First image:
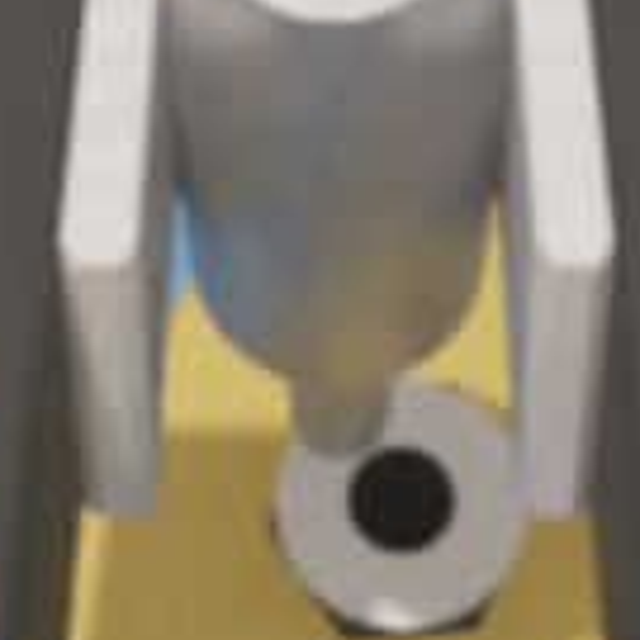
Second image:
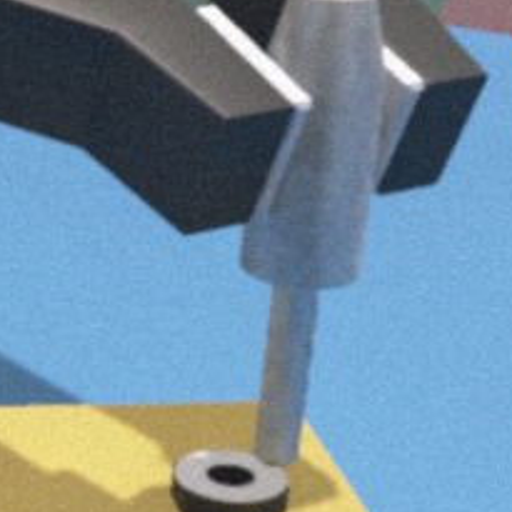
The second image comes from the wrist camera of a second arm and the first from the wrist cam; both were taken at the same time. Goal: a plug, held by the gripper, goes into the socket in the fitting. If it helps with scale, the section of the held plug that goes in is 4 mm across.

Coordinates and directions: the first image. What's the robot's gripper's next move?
Shift the plug 2.6 mm right and 2.7 mm to the near side. Then slide it straight in.
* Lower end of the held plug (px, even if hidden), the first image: [339, 414]
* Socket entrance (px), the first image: [401, 499]
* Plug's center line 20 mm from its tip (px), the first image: [337, 221]
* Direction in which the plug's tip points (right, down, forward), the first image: [0.00, 0.53, 0.85]
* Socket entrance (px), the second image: [230, 475]
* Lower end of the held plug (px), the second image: [274, 460]
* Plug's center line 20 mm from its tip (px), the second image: [302, 244]
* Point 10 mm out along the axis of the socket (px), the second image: [242, 372]
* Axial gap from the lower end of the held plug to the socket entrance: 2.2 mm
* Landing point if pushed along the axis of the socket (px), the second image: [272, 482]
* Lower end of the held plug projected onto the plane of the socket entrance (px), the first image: [339, 431]
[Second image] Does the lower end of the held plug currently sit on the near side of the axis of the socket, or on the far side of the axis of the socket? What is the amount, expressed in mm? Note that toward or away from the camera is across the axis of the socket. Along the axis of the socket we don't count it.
0.3 mm to the near side
